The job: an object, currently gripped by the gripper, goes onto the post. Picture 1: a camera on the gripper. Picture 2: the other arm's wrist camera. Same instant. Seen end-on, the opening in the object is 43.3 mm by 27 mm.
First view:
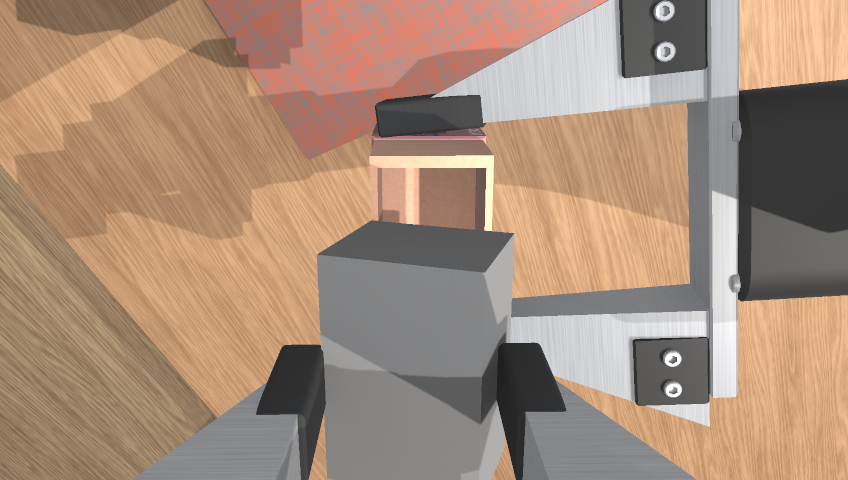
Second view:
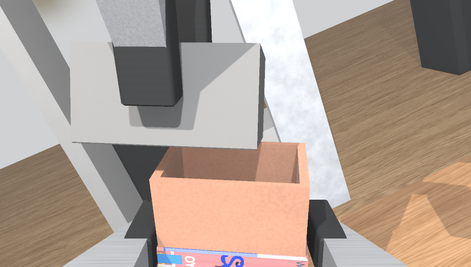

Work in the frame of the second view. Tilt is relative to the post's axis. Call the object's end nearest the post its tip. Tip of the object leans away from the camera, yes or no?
No
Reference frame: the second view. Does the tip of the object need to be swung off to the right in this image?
Yes.
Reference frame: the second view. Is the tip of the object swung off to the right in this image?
No.
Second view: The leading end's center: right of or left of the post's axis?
Left
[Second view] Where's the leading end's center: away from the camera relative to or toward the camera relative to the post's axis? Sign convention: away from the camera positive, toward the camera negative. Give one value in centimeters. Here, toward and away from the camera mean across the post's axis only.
+0.17
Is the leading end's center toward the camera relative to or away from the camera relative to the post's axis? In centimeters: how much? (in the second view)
Away, 0.17 cm
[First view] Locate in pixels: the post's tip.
[431, 253]
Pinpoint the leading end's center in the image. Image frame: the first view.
[439, 332]
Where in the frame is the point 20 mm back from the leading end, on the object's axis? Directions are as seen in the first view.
[407, 375]
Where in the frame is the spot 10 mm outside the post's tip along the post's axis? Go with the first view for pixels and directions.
[433, 268]
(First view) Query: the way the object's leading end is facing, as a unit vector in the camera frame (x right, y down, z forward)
[0.32, -0.27, 0.91]
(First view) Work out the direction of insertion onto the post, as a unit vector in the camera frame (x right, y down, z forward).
[-0.02, -0.29, 0.96]
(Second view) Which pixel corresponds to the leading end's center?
[178, 140]
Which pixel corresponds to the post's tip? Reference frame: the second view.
[233, 159]
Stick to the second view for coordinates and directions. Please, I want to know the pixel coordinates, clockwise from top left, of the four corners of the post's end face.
[174, 138], [305, 143], [310, 187], [149, 179]
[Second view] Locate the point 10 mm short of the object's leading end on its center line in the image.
[178, 104]
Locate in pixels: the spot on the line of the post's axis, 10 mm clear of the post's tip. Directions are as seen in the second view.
[233, 127]
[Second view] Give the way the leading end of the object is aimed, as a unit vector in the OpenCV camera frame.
[-0.02, 1.00, 0.09]
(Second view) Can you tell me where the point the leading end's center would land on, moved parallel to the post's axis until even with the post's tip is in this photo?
[179, 160]
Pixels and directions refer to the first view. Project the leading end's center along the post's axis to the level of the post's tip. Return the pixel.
[438, 320]
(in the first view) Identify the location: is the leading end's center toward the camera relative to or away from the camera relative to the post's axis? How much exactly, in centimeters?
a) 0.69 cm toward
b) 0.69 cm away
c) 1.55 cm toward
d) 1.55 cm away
d
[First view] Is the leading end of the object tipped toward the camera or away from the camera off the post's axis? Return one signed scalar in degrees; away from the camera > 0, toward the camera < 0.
+2
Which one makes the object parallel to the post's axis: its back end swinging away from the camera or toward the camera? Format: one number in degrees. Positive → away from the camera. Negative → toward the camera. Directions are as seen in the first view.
+2
